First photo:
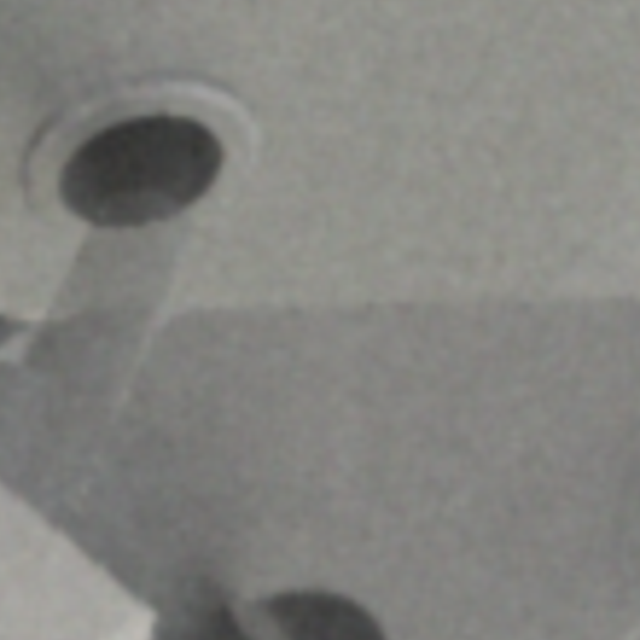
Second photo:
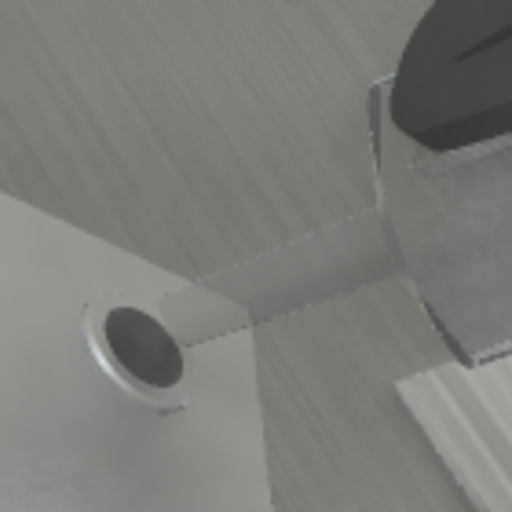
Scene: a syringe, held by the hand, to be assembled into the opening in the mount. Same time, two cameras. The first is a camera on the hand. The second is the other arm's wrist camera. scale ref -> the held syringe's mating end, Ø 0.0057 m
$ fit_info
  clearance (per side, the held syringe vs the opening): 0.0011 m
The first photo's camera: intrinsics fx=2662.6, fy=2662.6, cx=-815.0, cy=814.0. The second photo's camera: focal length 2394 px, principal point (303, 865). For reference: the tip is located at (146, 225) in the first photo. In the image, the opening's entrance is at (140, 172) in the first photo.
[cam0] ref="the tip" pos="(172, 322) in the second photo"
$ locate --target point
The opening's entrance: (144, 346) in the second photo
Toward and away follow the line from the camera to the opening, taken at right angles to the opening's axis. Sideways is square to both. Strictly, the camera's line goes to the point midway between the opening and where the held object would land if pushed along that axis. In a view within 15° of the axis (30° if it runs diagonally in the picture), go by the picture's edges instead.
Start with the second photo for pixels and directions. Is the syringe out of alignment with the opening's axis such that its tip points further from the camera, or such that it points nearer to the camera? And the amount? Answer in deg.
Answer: nearer, 15°
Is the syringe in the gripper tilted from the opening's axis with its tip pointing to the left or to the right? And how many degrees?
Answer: left, 23°
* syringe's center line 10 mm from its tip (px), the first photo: (81, 360)
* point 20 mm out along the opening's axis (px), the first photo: (210, 482)
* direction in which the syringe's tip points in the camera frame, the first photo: [0.48, -0.75, 0.45]
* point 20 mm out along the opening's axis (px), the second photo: (292, 196)
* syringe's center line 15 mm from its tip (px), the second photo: (339, 259)
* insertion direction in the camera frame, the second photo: [-0.62, 0.44, 0.65]
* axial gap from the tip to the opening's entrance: 3.6 mm
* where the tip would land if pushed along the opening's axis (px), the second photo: (146, 347)
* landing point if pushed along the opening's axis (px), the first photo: (135, 173)
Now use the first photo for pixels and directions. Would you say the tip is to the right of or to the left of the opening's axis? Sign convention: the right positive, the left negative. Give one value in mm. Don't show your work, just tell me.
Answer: -0.2
